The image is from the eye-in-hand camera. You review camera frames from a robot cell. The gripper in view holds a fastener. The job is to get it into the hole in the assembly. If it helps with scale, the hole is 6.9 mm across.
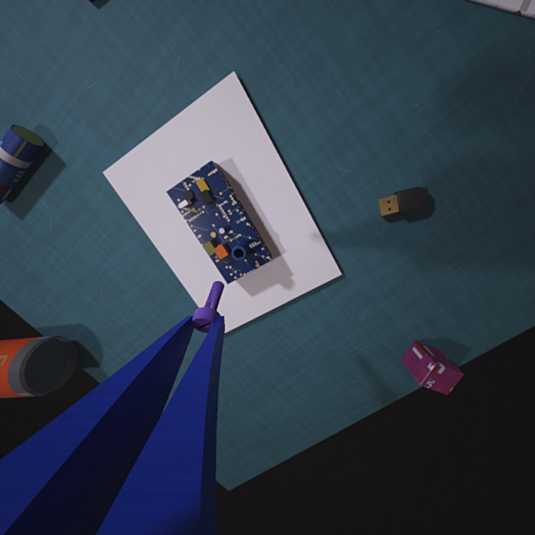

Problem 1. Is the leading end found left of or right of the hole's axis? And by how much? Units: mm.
left, 1.8 mm

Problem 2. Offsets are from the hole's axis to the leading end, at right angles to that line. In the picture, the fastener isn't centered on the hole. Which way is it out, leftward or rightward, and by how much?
Leftward, 1.8 mm

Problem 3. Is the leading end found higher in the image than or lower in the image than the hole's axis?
lower

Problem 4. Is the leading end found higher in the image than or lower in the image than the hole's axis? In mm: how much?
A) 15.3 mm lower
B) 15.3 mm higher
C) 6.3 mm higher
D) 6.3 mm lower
D

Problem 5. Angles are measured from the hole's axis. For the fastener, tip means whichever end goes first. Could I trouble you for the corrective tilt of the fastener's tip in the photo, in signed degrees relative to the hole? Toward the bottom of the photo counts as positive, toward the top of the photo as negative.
+23°

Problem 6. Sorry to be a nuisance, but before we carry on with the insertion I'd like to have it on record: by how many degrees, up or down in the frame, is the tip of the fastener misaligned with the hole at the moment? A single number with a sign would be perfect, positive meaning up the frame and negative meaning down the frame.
+23°

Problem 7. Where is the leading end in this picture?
(218, 284)

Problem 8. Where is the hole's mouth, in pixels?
(238, 253)

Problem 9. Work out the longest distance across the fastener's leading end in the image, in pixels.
12 px

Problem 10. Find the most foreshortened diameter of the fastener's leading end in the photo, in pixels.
8 px

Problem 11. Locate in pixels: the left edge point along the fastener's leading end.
(213, 284)

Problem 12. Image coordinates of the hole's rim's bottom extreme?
(238, 258)

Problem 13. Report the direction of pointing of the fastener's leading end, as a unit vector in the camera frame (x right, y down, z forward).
[0.07, -0.63, 0.77]

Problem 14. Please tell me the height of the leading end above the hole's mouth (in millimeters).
42.6 mm

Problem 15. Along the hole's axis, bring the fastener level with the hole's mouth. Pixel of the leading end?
(236, 262)

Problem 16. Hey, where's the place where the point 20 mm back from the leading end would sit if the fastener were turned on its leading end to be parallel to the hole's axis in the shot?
(205, 301)
